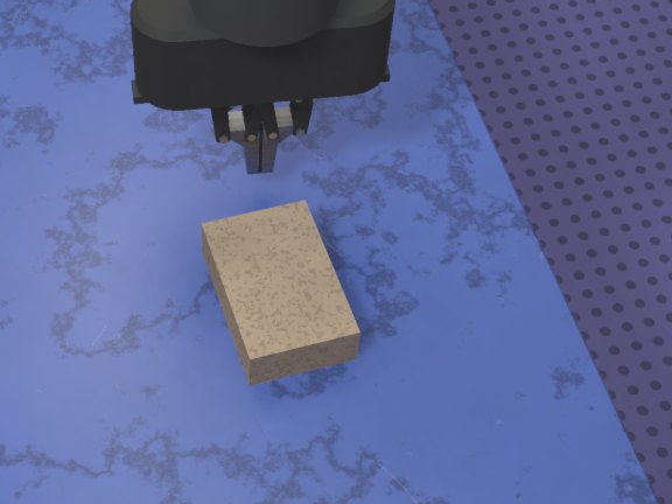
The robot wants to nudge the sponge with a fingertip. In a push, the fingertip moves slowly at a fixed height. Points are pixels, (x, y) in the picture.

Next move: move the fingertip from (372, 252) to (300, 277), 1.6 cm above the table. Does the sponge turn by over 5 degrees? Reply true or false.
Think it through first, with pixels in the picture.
In the picture, it goes mostly left.
The center of mass is at (277, 290).
The push's line passes through the center of mass.
Pushing left, through the center of mass, slides it with almost no turn.
Answer: false
